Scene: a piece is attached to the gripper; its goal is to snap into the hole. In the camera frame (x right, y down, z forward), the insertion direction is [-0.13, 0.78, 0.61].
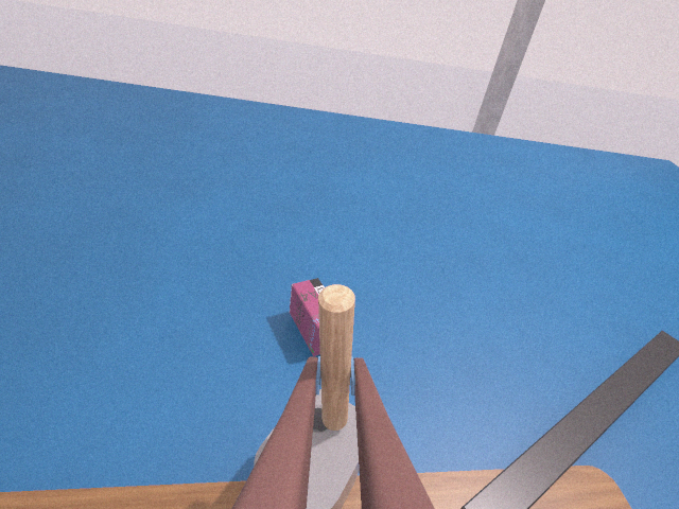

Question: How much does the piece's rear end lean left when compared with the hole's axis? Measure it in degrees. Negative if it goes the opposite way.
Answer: 6
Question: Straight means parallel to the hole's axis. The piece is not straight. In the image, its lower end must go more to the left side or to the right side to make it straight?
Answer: left
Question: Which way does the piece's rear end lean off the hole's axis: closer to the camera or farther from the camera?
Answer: closer
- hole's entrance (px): [318, 418]
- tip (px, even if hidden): [334, 419]
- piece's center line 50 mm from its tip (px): [336, 339]
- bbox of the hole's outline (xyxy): [305, 406, 331, 430]
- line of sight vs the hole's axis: 30 deg
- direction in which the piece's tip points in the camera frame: [-0.01, 0.74, 0.68]
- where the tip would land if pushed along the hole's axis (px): [334, 422]
